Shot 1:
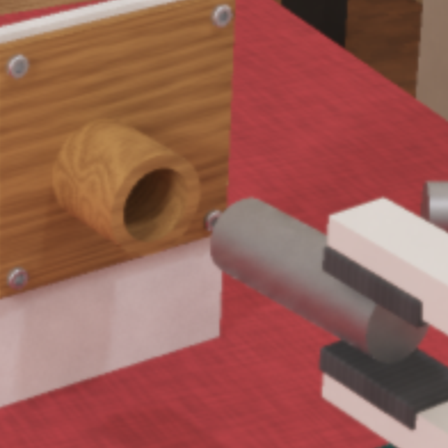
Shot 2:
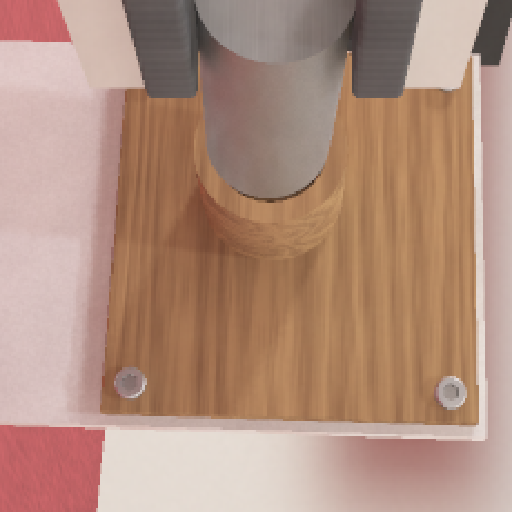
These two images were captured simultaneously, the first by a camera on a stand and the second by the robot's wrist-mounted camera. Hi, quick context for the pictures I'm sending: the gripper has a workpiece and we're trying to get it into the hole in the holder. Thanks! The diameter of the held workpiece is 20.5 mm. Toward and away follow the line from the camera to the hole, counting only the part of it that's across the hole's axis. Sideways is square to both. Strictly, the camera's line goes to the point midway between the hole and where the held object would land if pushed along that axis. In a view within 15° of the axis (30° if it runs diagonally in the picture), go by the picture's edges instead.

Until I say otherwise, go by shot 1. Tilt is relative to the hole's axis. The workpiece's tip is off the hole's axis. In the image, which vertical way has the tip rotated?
Down
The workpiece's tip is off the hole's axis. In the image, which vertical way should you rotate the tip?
Up
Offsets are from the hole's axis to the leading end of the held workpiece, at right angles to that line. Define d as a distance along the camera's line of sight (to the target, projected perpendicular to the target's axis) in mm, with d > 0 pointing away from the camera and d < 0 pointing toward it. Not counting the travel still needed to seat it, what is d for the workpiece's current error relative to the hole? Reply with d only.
5.8
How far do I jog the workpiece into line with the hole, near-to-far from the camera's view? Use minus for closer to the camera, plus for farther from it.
-5.8 mm
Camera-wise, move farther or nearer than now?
Nearer
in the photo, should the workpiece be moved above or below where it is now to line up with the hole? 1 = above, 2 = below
2
